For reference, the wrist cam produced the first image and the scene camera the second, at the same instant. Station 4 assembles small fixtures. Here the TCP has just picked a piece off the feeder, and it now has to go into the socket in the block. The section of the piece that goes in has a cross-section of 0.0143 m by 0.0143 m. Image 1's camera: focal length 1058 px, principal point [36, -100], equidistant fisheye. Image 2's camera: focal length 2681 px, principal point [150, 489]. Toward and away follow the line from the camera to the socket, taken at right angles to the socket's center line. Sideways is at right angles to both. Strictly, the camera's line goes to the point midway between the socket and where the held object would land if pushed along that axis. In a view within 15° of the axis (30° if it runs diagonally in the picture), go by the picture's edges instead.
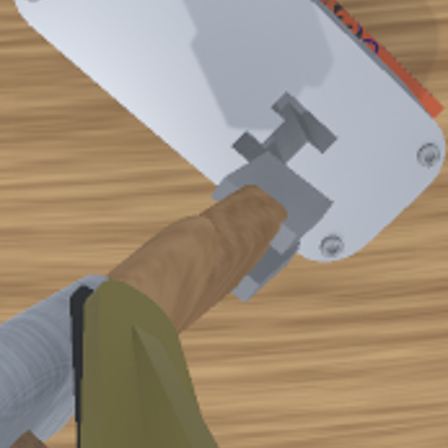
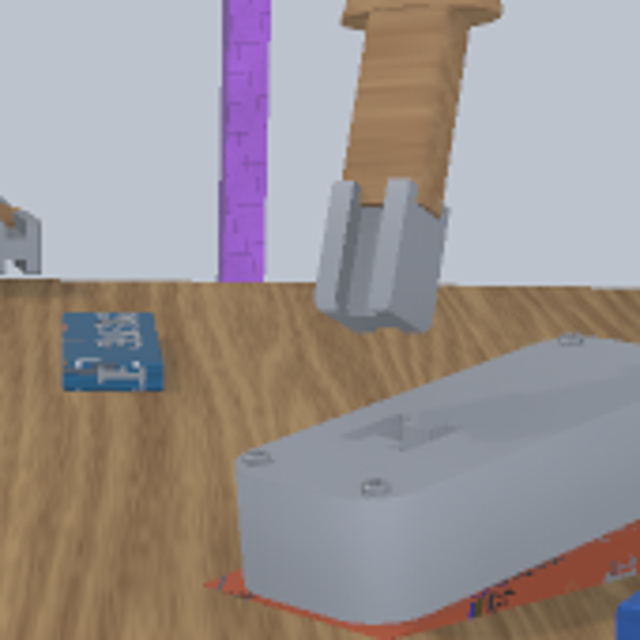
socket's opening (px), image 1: [285, 142]
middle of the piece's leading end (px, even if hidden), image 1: [280, 206]
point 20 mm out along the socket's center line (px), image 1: [308, 192]
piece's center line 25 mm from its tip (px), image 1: [226, 247]
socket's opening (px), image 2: [400, 432]
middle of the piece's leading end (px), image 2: [371, 321]
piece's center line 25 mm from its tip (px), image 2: [394, 175]
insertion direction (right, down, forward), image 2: [0.09, 0.94, 0.32]
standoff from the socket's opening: 17.7 mm
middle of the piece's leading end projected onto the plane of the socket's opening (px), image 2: [378, 426]
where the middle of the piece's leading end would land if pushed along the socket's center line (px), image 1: [262, 161]

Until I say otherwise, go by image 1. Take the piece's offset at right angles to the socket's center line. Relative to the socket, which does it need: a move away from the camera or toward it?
toward

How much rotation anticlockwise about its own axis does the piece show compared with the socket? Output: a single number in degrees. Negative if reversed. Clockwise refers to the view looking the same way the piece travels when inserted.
13

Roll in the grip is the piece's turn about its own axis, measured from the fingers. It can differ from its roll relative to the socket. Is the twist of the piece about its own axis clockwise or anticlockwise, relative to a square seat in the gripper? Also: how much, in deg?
5° anticlockwise

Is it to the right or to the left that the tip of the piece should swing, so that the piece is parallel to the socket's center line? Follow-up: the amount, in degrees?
22° left

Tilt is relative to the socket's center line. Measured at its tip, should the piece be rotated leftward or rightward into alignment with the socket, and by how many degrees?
Leftward, 22°

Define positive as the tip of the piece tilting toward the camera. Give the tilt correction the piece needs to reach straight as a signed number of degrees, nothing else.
25

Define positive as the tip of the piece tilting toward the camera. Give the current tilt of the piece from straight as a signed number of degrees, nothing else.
-25
